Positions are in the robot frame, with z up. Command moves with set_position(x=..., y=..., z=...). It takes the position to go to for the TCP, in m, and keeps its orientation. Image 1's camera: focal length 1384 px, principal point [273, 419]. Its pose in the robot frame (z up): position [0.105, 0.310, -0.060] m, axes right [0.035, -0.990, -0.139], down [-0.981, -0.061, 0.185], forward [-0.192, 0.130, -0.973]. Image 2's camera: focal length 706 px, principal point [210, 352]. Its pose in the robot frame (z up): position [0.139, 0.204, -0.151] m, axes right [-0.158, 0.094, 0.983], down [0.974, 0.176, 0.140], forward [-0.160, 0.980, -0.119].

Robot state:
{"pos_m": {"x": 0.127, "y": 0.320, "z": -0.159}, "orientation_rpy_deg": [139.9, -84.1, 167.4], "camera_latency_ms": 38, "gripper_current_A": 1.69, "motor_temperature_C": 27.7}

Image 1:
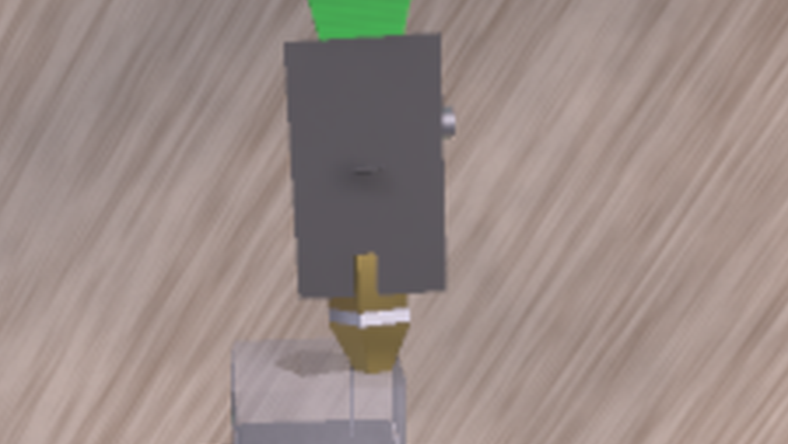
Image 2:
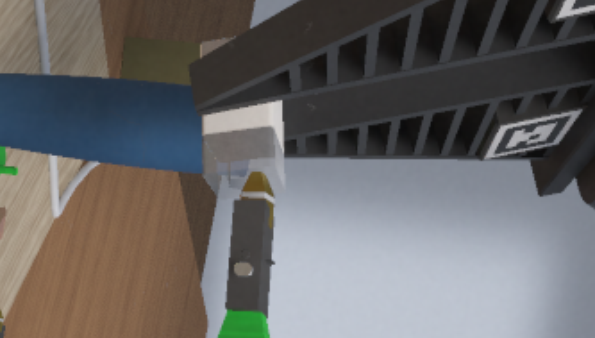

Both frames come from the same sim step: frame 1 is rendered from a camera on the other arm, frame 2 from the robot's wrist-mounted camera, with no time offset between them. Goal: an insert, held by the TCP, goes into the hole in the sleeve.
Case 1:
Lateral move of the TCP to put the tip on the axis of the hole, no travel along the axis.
set_position(x=0.127, y=0.325, z=-0.161)
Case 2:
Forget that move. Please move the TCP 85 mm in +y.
set_position(x=0.127, y=0.405, z=-0.159)
